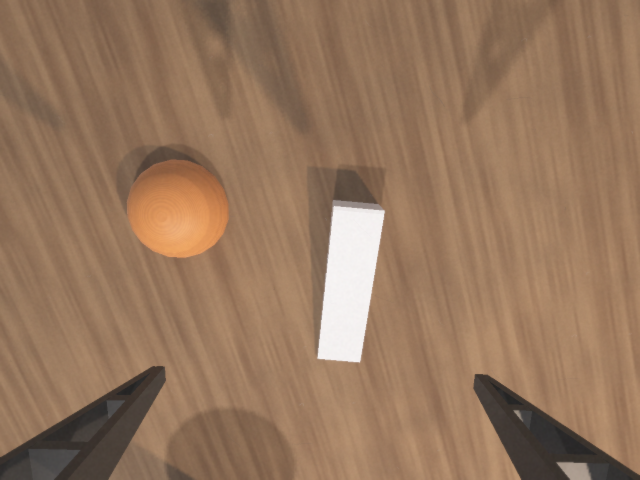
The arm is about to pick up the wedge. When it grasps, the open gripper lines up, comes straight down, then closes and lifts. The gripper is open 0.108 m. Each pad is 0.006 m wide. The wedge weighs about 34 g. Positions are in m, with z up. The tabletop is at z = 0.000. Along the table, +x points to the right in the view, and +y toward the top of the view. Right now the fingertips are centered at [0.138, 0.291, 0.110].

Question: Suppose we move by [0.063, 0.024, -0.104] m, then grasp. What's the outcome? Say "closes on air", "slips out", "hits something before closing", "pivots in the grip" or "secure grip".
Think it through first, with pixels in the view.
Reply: Open fingertips: [337, 240] and [524, 244]
Their height above the table: 0.006 m
Way in: a finger hits the wedge at [338, 241].
Answer: hits something before closing
